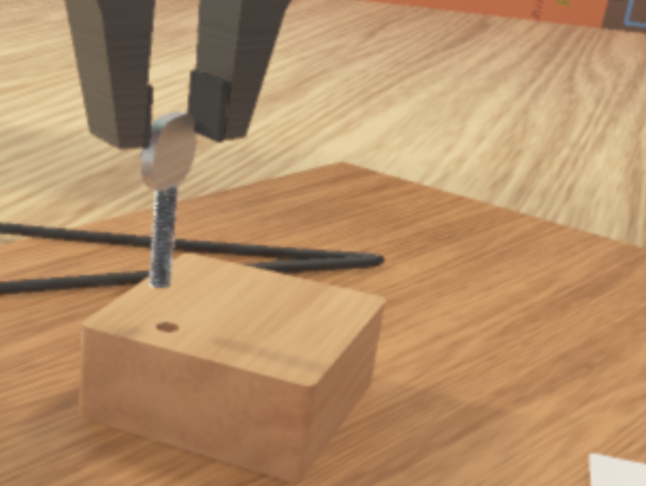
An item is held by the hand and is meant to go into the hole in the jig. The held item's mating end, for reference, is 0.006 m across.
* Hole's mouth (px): (167, 327)
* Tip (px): (159, 285)
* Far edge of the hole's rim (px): (167, 322)
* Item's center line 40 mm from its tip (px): (170, 134)
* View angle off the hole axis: 66 deg
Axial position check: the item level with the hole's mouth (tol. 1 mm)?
No
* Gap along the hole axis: 11.6 mm
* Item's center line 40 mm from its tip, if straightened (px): (170, 134)
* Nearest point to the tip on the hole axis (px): (170, 286)
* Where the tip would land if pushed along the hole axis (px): (156, 325)
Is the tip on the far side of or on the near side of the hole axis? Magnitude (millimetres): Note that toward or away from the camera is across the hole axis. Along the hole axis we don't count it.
Far side, 0.7 mm
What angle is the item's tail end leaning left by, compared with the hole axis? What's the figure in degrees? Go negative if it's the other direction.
0
